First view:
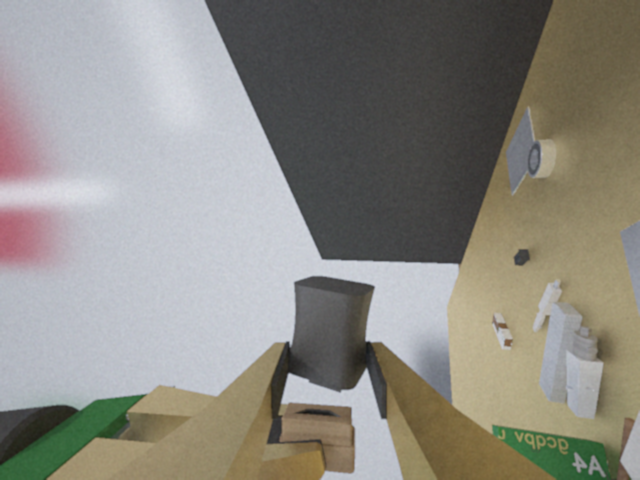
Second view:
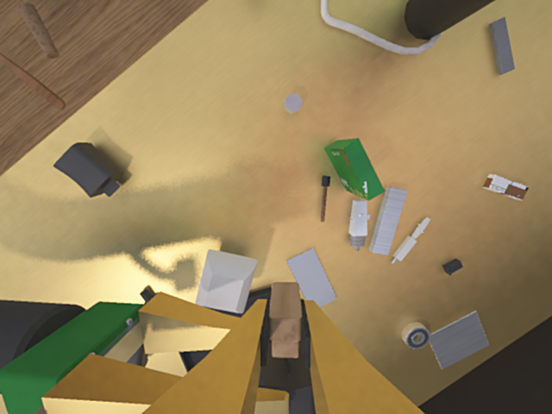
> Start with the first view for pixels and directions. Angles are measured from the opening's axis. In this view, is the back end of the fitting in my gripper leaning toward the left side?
No
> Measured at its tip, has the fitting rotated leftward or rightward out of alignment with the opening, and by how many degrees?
Leftward, 7°
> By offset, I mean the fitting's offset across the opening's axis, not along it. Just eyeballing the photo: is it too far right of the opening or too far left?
It's too far right.
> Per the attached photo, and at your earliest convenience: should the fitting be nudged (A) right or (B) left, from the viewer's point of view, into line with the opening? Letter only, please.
B
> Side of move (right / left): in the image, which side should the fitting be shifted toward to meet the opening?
Left
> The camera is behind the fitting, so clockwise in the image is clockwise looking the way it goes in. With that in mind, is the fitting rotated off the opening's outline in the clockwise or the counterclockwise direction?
It's rotated off in the clockwise direction.
